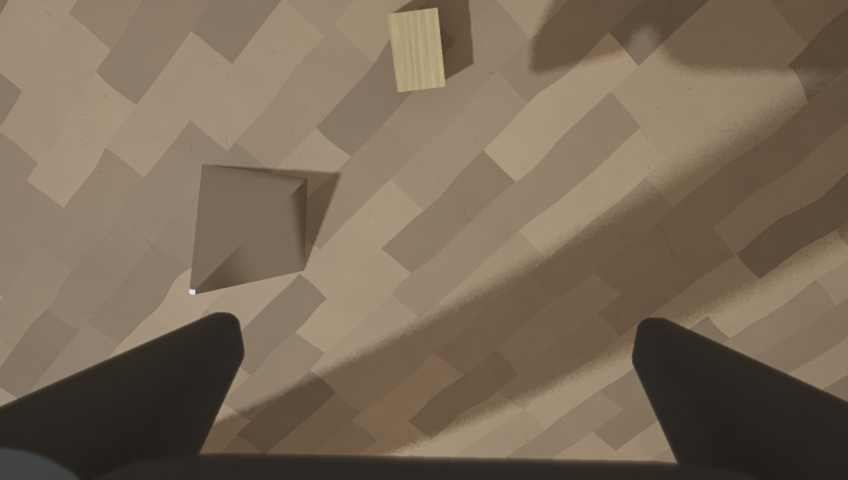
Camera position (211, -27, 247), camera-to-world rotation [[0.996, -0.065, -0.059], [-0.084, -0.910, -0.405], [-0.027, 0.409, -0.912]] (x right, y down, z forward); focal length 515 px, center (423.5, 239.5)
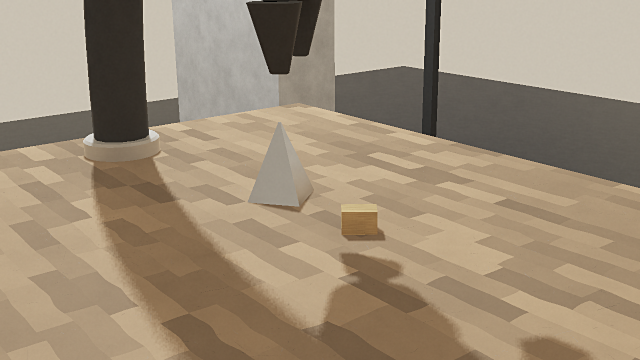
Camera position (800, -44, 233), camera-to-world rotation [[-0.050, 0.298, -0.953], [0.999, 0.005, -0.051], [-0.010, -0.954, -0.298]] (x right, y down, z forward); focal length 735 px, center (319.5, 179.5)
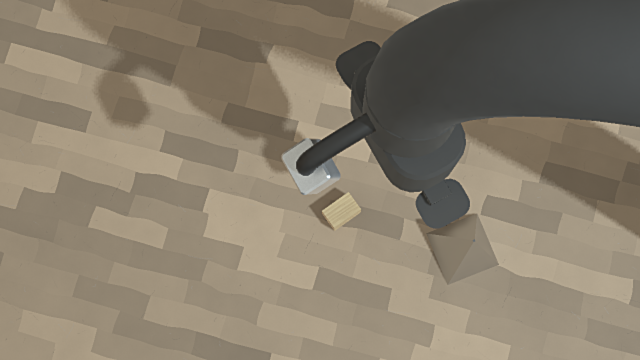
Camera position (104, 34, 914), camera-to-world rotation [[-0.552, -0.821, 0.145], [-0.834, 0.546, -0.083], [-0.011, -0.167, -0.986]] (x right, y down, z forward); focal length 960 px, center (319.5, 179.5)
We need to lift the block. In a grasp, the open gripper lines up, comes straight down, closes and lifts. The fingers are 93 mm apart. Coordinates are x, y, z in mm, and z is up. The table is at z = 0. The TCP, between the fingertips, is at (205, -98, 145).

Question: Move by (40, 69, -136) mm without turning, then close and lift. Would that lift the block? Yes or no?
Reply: No

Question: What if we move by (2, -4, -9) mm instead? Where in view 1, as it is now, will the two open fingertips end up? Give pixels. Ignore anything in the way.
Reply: (264, 331) and (628, 336)

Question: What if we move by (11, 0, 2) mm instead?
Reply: (286, 338) and (687, 343)

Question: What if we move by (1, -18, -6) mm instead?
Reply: (268, 380) and (622, 385)

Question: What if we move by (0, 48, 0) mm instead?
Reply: (188, 138) and (654, 139)

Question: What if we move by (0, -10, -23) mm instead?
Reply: (277, 320) and (603, 324)

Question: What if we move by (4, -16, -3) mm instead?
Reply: (275, 379) and (642, 385)
